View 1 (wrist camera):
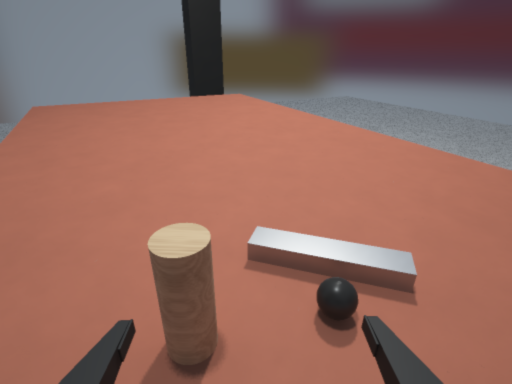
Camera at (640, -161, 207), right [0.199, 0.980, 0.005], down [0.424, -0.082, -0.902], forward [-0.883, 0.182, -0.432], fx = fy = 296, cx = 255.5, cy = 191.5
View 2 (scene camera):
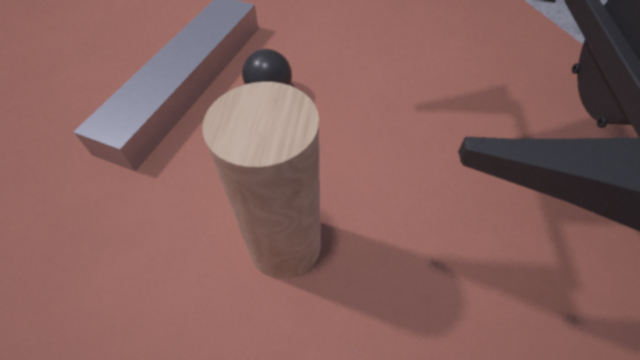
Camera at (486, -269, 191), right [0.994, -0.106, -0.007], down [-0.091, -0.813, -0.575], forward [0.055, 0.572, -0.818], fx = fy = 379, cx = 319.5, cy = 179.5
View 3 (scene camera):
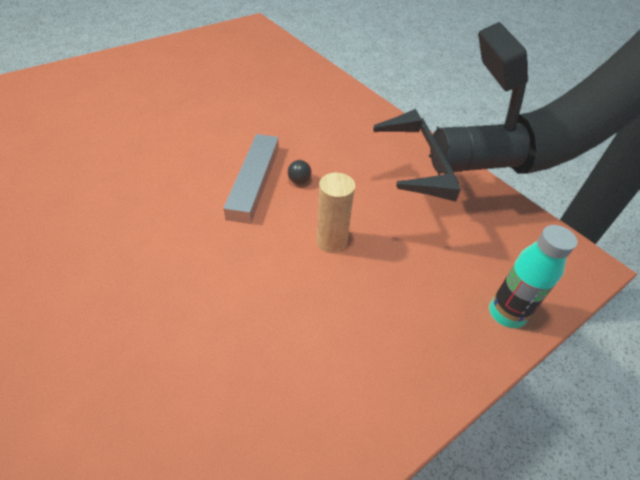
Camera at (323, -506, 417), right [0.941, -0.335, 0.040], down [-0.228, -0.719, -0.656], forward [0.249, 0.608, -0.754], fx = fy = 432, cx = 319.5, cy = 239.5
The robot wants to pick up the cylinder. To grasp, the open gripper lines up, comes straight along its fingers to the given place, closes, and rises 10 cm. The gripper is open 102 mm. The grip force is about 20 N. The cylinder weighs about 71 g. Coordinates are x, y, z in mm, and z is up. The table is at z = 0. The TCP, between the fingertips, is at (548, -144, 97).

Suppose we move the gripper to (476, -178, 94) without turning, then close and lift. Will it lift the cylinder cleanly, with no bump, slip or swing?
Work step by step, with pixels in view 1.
Open fingertips: (98, 244) and (257, 242)
Their height above the table: 94 mm
Way in: clear.
The fingers overlap it by 18 mm from their tips.
Width at the pads: 38 mm
Once gripped, the pads press on it about 5° from head-on.
Weight: about 71 g
Center of mass: (186, 295)
The pads can hold that.
Answer: Yes.

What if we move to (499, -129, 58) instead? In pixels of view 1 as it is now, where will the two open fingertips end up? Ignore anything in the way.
(182, 302) and (337, 299)

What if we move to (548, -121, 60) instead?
(195, 368) and (392, 364)

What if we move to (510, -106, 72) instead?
(216, 292) and (380, 290)

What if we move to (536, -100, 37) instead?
(233, 367) and (403, 363)

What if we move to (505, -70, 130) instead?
(274, 200) and (450, 199)

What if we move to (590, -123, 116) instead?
(176, 381) and (504, 374)

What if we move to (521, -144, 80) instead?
(147, 306) and (332, 303)
